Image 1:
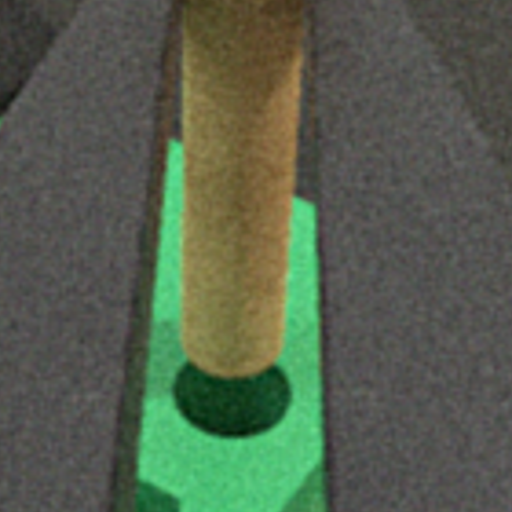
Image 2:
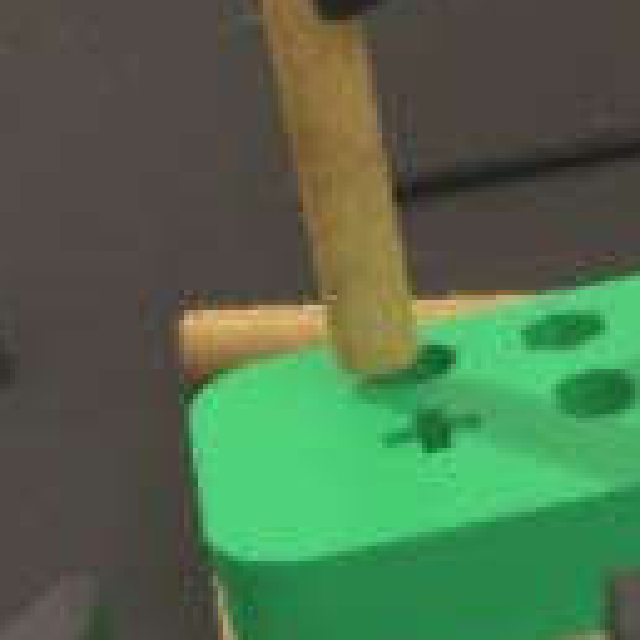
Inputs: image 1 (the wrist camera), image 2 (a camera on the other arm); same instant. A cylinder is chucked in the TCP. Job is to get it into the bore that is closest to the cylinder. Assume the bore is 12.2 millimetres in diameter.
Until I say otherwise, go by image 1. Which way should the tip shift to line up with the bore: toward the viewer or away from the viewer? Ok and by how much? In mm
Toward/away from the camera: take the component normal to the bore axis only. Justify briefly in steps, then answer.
Image 1: tip at (232, 337), bore at (232, 392)
Image 2: tip at (377, 356), bore at (410, 364)
Let g be the gap along the axis, d the offset away from image 1's camera, and s the offset to the right in image 1
s ≈ -0.4 mm
In image 1 it looks 5.6 mm out along the axis: 0.64 g + 0.77 d = 5.6
In image 2 it looks 1.8 mm out along the axis: 0.91 g - 0.21 d + 0.35 s = 1.8
Solving: g = 3.2 mm, d = 4.6 mm
So: 4.6 mm toward
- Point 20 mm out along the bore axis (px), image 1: (243, 257)
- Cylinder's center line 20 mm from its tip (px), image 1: (237, 198)
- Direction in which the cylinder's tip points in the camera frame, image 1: [-0.03, 0.80, 0.61]
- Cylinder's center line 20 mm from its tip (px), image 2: (348, 206)
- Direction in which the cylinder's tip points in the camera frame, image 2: [0.17, 0.84, 0.52]
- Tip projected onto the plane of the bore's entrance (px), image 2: (382, 379)
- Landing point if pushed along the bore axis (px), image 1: (230, 357)
